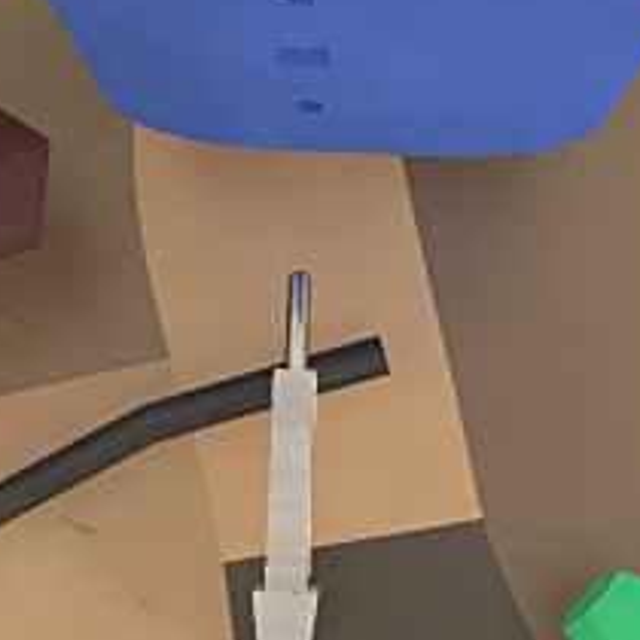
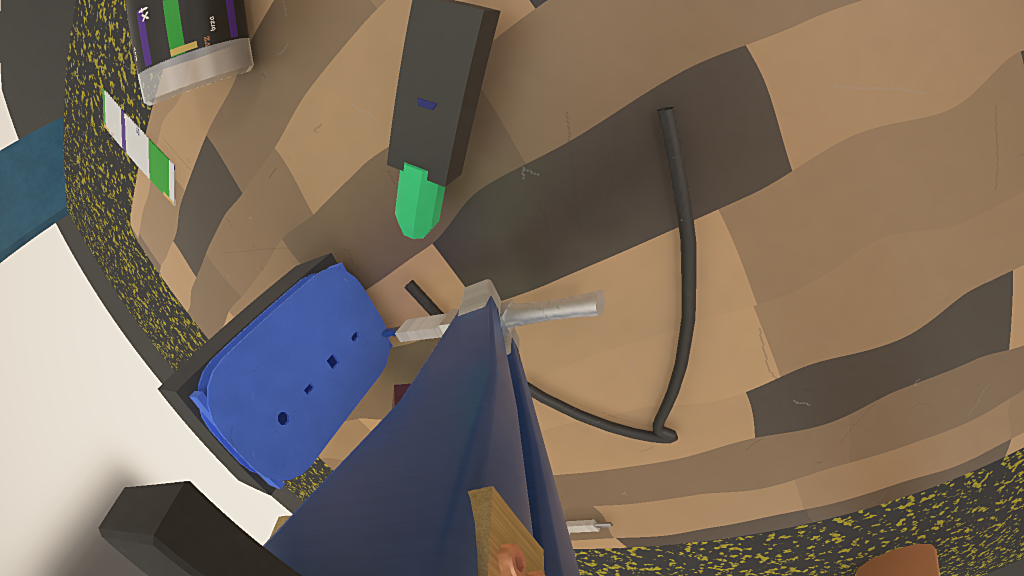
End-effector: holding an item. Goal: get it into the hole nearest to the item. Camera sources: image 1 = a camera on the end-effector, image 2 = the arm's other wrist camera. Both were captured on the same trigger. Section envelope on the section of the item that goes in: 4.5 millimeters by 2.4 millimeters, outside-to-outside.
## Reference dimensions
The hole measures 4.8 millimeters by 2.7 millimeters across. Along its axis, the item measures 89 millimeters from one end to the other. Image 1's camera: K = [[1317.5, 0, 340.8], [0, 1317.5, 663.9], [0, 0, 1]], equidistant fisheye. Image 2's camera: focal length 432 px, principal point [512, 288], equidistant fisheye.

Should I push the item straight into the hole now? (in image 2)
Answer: Yes. It's lined up and straight, so guide it straight in.

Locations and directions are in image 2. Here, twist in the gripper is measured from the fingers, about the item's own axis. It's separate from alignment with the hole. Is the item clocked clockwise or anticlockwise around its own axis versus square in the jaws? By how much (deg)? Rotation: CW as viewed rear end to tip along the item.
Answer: Can't tell exactly from this view: probably between 13° clockwise and 17° anticlockwise. A closer look or another angle would help.
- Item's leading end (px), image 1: [300, 273]
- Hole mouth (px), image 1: [308, 107]
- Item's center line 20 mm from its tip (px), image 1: [292, 461]
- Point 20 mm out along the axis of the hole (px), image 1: [299, 286]
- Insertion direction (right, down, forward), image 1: [0.04, -0.99, -0.12]
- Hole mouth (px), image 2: [355, 336]
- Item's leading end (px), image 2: [384, 333]
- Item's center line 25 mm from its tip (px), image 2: [431, 326]
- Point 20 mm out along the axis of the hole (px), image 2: [386, 332]
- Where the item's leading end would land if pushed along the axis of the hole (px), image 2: [355, 336]
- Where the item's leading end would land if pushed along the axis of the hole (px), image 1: [308, 107]
